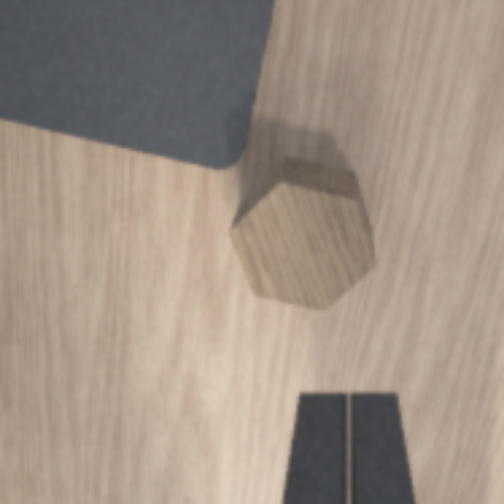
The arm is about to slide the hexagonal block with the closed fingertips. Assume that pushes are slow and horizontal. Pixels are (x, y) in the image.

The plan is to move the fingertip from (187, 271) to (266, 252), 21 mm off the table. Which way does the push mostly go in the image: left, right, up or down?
right

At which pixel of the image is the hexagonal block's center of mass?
(305, 233)

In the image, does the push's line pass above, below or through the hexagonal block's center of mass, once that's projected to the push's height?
Through it

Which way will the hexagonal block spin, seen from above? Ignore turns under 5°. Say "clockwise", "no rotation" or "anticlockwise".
no rotation
